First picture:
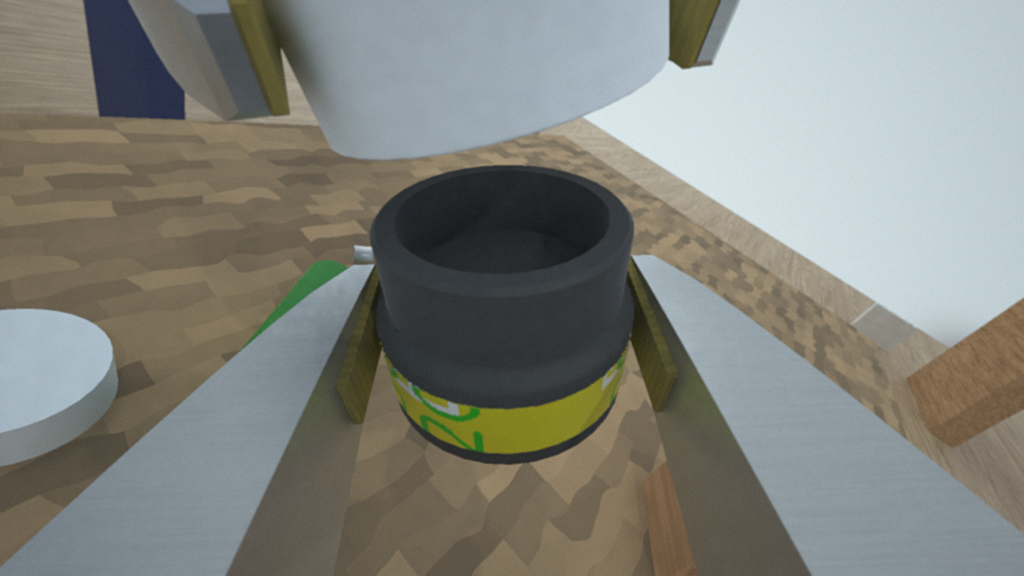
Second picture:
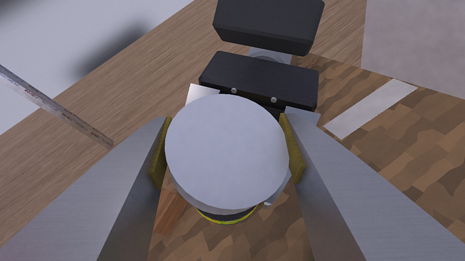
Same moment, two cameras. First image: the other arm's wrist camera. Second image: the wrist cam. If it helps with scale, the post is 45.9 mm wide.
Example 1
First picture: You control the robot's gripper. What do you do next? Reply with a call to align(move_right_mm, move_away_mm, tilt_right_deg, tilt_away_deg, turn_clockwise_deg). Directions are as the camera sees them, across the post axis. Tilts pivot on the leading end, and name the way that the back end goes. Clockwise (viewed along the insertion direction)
align(0.9, -3.1, 12, 0, 0)

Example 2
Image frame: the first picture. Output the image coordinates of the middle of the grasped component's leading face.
[491, 88]

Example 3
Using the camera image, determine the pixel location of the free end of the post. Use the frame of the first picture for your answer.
[501, 211]

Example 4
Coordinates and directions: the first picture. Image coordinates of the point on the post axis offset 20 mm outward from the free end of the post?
[497, 89]

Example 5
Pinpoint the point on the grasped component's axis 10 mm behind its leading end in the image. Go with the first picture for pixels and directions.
[473, 13]

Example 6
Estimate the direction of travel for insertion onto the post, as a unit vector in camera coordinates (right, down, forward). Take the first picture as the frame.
[0.02, 0.79, 0.62]

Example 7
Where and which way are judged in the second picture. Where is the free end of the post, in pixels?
[225, 167]

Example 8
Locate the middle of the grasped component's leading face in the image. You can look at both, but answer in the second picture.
[223, 158]

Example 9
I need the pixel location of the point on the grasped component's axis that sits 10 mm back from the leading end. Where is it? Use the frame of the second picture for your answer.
[227, 149]

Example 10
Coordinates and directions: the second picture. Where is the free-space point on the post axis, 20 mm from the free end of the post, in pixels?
[224, 151]

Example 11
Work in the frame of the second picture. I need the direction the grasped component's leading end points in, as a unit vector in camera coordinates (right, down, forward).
[-0.20, 0.49, 0.85]

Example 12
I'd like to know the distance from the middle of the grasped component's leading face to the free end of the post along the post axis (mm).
19.4

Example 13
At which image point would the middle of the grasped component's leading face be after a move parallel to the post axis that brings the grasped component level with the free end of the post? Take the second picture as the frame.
[224, 172]

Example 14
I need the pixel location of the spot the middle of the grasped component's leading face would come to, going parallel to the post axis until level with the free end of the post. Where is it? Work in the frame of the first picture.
[496, 204]
